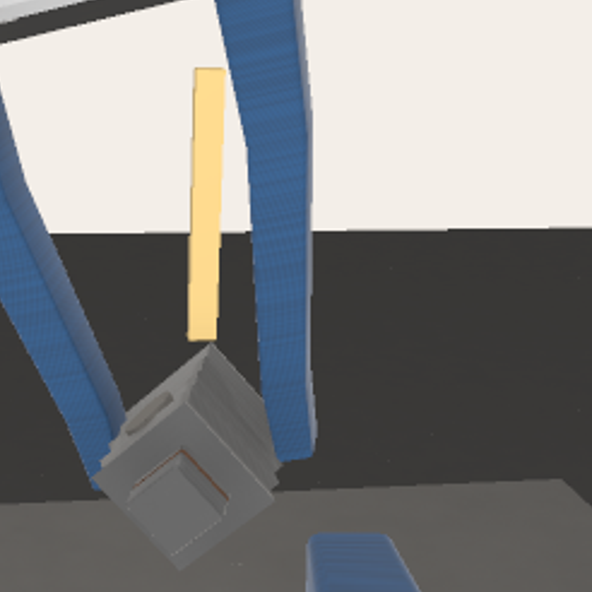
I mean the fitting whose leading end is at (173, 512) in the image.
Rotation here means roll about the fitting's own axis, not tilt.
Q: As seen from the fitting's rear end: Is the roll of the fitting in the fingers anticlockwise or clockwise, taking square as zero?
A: Clockwise
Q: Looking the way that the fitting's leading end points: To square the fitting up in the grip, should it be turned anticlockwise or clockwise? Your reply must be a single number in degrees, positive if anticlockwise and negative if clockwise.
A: 29
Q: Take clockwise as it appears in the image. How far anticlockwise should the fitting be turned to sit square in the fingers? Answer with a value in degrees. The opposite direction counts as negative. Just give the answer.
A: -29
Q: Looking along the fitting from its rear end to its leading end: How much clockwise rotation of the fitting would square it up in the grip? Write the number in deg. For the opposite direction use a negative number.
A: -29
